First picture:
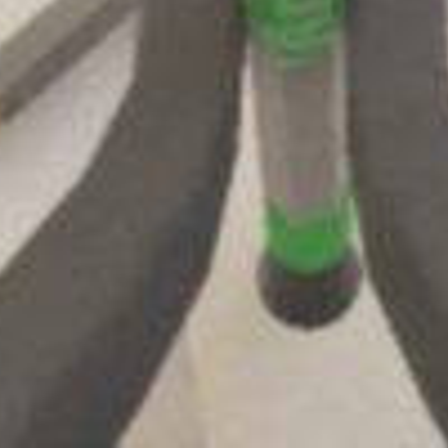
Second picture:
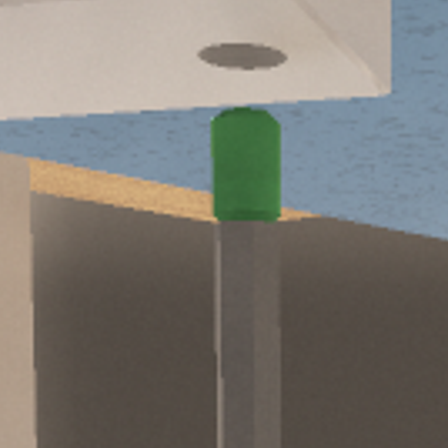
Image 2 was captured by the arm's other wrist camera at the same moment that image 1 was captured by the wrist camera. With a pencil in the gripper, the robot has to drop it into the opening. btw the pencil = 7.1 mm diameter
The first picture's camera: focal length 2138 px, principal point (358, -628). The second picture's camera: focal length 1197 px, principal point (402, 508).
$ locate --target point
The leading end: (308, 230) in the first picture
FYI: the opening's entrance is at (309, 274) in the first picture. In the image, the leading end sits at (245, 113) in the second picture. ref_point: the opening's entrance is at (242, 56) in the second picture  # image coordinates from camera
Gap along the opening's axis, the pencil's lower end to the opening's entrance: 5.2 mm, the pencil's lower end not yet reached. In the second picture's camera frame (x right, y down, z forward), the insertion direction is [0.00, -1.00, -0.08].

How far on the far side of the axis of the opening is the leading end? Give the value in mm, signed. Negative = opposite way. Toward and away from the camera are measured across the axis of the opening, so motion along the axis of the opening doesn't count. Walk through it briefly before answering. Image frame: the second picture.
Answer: The second picture: leading end at (245, 113), opening at (242, 56)
The first picture: leading end at (308, 230), opening at (309, 274)
Let g be the gap along the axis, d the offset away from the second picture's camera, and s the offset to the right in the second picture
s ≈ 0.2 mm
In the second picture it looks 5.5 mm out along the axis: 0.96 g + 0.27 d = 5.5
In the first picture it looks 3.4 mm out along the axis: 0.3 g + 0.94 d + 0.19 s = 3.4
Solving: g = 5.2 mm, d = 1.9 mm
=> 1.9

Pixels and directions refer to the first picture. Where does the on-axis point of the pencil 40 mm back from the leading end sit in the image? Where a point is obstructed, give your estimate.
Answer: (298, 33)

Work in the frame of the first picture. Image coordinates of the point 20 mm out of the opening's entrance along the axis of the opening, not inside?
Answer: (304, 190)

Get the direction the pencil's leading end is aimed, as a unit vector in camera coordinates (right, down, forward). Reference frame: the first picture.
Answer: [0.00, 0.64, 0.76]

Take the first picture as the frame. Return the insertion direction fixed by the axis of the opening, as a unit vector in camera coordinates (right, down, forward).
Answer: [0.00, 0.64, 0.76]

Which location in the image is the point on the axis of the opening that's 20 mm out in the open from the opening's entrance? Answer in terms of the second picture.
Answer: (244, 256)

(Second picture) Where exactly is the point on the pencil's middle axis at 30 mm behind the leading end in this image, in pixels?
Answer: (248, 404)

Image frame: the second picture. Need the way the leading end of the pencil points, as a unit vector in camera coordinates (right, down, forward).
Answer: [0.00, -1.00, -0.08]

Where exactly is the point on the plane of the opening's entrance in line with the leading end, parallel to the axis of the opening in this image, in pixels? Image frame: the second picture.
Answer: (245, 62)

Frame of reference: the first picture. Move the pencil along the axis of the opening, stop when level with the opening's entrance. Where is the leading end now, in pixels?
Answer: (309, 250)

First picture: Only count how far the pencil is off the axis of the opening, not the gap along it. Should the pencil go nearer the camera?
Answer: Yes

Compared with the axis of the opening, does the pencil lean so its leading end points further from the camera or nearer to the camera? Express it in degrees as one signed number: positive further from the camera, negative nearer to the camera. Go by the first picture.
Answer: 0
